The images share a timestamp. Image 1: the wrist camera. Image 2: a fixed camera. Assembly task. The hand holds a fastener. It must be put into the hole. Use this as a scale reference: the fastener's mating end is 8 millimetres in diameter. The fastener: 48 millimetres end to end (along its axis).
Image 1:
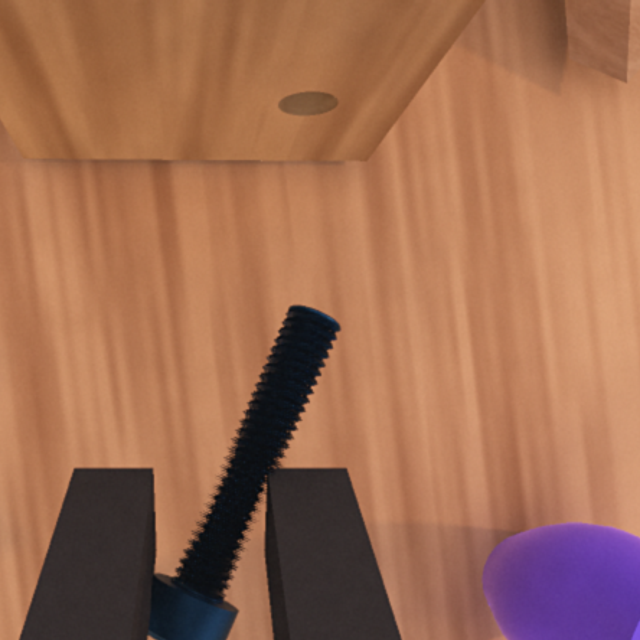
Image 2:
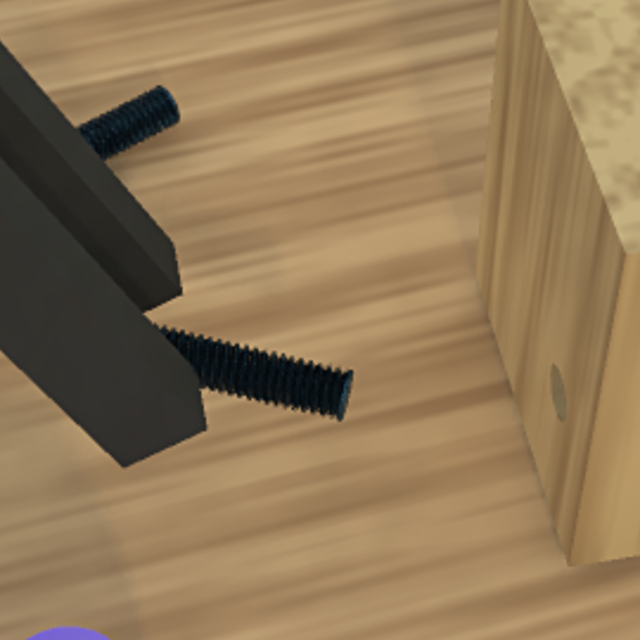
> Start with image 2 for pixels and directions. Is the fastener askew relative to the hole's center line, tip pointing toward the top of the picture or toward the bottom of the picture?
Down
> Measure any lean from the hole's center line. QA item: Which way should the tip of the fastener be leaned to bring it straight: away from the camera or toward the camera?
The tip should be leaned 12° away from the camera.
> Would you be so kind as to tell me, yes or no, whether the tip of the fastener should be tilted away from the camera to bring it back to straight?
Yes
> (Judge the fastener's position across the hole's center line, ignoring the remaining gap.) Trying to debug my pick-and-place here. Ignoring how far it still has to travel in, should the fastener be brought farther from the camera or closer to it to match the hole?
Farther
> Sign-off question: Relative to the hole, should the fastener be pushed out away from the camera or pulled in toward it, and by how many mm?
Out away from the camera, 5 mm
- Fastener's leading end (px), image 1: (315, 316)
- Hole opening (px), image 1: (308, 104)
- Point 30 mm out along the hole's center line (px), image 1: (308, 311)
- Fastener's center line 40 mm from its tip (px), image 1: (198, 588)
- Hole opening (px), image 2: (558, 393)
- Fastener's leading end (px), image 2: (347, 396)
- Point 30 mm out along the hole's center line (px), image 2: (358, 424)
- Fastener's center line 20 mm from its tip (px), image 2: (212, 364)
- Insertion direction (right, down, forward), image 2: [0.98, -0.14, 0.14]
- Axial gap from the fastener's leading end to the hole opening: 3.2 cm
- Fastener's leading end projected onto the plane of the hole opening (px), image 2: (562, 363)
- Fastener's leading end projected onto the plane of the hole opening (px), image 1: (314, 84)
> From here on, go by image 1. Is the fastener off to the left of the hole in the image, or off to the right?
It's off to the right.
